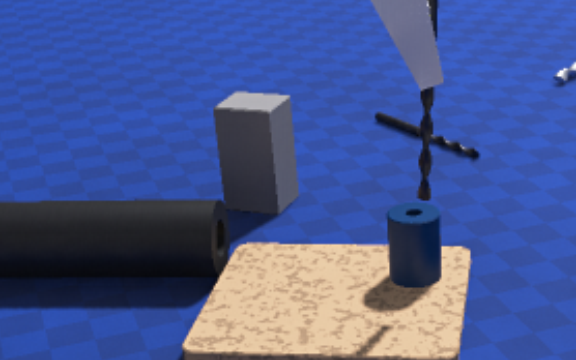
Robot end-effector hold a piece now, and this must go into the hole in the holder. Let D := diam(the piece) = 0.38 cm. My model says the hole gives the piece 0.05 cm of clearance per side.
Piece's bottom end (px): [423, 199]
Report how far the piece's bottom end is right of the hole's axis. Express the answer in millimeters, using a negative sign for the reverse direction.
3
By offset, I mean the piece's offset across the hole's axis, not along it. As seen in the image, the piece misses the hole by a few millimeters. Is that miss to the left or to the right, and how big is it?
To the right, 3 mm
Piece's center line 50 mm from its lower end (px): [429, 21]
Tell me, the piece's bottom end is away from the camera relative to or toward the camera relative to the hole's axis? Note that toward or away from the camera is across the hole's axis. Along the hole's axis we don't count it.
Toward
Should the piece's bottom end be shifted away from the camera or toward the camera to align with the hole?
Away
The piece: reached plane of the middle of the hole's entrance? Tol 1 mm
No
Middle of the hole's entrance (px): [413, 212]
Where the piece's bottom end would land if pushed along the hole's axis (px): [424, 226]
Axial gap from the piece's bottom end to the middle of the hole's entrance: 8 mm
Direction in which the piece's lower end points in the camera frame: [-0.02, 0.89, 0.45]
